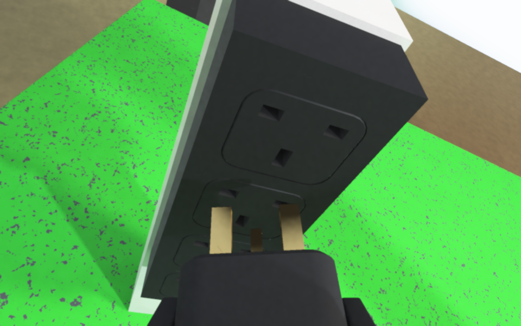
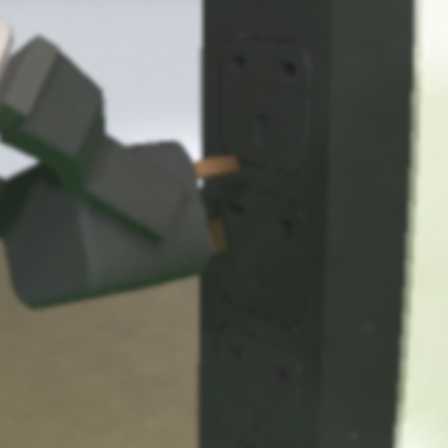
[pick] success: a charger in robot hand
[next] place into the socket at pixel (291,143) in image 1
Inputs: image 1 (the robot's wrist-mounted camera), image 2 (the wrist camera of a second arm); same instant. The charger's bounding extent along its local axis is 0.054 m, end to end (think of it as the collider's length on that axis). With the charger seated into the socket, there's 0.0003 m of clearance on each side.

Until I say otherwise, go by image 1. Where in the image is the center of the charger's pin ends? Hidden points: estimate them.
[255, 222]

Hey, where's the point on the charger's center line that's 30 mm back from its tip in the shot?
[259, 310]

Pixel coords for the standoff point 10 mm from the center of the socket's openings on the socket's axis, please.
[293, 166]

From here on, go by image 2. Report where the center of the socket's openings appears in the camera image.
[261, 102]

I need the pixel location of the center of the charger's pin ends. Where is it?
[214, 208]

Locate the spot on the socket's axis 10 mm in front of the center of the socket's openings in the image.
[231, 104]

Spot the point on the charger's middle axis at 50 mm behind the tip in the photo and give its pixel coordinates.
[53, 232]

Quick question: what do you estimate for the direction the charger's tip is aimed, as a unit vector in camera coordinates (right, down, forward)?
[0.80, -0.08, 0.59]

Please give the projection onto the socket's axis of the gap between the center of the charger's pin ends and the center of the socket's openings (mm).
13.8 mm

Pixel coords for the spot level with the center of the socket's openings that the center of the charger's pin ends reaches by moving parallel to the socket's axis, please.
[255, 202]

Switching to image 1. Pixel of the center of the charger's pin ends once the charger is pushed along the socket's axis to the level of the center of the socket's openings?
[256, 191]

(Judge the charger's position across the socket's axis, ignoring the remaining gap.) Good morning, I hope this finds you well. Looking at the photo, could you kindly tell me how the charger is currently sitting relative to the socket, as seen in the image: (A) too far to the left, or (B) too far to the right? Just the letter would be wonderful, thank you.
A

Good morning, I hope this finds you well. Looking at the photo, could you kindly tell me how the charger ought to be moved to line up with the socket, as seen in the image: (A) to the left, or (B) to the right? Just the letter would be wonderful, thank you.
B

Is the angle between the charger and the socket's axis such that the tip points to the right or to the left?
left

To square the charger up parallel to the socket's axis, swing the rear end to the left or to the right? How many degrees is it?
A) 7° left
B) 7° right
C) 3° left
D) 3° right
C

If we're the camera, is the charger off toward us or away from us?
away from us

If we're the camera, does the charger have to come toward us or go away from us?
toward us

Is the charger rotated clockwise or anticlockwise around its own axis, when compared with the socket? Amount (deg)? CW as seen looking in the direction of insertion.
anticlockwise, 21°

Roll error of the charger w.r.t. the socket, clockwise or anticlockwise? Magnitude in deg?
anticlockwise, 21°

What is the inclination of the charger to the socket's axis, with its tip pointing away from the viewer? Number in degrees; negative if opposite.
-1
